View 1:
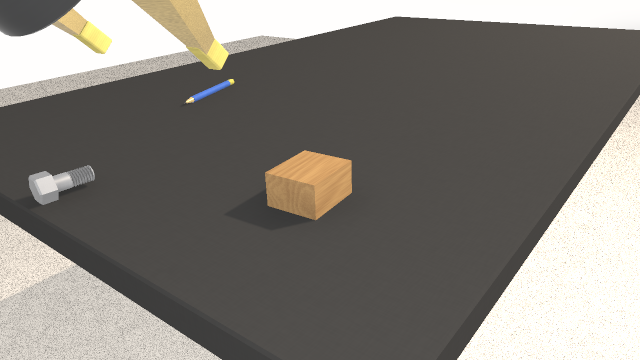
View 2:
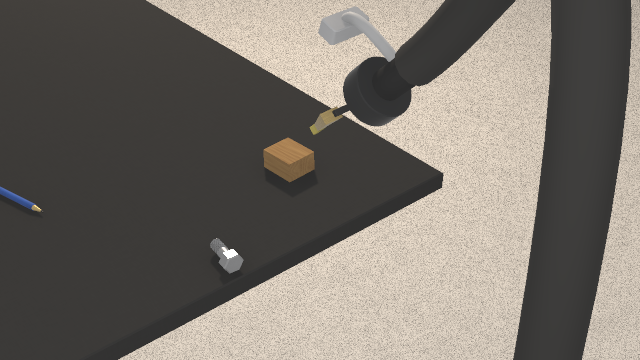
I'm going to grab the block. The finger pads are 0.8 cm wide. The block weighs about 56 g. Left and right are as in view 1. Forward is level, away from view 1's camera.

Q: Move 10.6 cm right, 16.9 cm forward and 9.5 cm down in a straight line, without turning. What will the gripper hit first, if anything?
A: Nothing
